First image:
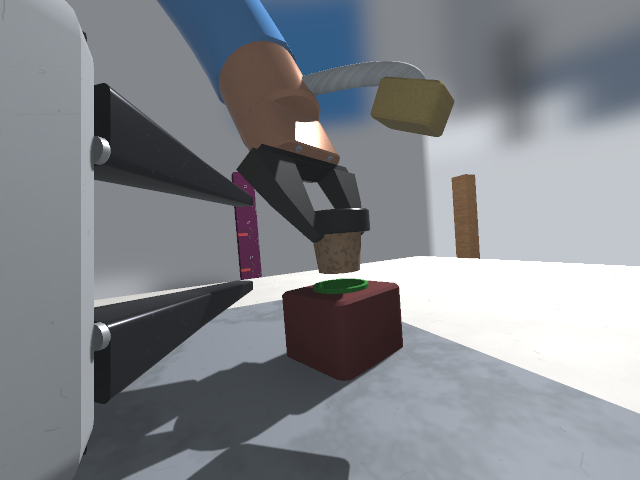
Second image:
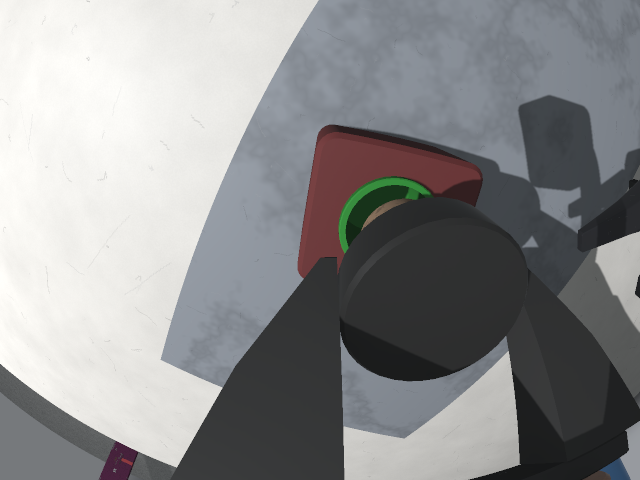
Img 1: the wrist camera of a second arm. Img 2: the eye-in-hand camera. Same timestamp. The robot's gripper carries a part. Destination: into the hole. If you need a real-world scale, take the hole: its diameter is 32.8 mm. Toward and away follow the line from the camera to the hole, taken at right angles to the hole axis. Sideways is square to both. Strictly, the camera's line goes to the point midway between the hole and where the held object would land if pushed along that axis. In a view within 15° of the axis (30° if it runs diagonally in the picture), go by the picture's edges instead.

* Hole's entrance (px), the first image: [340, 283]
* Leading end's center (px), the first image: [339, 270]
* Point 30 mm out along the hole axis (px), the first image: [336, 239]
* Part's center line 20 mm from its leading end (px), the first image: [337, 240]
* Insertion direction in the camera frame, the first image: [0.08, 1.00, 0.03]
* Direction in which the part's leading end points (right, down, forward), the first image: [0.08, 1.00, 0.03]
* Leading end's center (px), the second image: [401, 239]
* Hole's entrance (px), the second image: [392, 230]
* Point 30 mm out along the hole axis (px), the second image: [416, 276]
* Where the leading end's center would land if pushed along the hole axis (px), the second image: [395, 228]
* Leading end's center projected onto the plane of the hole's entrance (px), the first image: [340, 283]
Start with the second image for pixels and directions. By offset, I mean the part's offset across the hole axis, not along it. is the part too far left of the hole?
no
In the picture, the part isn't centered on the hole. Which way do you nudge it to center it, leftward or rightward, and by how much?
Leftward, 1 mm
